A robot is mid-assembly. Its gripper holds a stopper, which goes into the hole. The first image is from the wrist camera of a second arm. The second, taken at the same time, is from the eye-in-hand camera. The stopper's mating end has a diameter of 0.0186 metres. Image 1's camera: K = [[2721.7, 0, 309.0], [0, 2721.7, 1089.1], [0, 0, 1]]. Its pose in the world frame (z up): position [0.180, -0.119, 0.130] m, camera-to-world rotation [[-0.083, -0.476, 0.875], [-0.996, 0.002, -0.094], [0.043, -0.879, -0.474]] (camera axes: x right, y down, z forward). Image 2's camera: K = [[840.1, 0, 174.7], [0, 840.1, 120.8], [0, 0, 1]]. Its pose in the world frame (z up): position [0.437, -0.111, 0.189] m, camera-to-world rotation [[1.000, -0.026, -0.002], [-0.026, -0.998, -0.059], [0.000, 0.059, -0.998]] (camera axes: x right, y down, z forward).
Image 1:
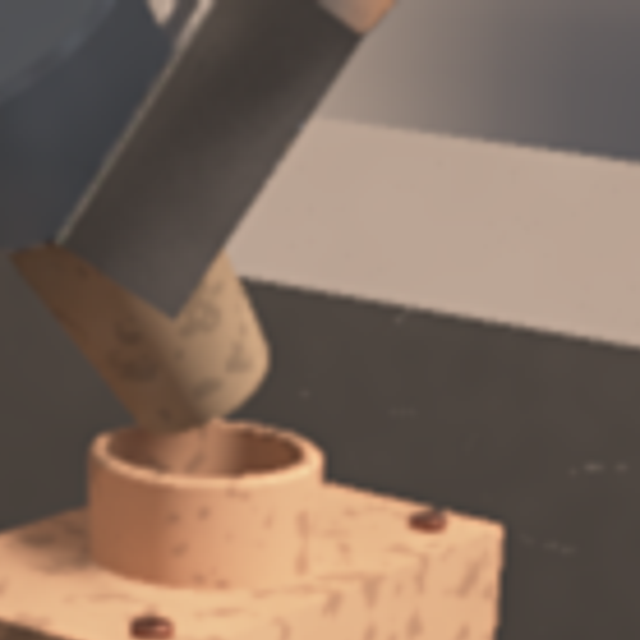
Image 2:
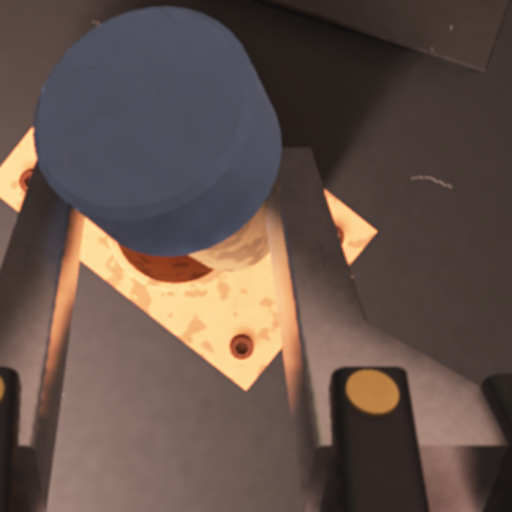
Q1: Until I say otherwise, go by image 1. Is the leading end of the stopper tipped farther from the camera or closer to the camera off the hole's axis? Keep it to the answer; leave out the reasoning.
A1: Farther

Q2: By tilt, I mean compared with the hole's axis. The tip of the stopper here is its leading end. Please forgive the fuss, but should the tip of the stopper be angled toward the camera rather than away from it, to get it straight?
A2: Yes

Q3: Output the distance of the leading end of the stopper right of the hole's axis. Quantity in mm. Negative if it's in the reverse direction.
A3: -0.6

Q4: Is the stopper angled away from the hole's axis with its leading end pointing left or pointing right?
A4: Right

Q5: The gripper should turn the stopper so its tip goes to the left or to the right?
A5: So the tip goes to the left.

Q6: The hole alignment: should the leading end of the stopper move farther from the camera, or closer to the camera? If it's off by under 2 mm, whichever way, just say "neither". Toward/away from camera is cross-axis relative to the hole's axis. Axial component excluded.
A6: Closer
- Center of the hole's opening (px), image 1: (205, 450)
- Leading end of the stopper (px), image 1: (201, 383)
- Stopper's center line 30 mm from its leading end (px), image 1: (51, 128)
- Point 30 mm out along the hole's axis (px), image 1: (214, 120)
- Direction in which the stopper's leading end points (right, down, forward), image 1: [0.42, 0.58, 0.70]
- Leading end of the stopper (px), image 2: (232, 225)
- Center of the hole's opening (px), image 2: (175, 222)
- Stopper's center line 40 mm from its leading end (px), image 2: (141, 108)
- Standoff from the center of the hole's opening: 4.2 mm
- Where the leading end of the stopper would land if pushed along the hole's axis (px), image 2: (230, 220)
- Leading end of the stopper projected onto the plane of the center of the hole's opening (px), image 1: (200, 426)
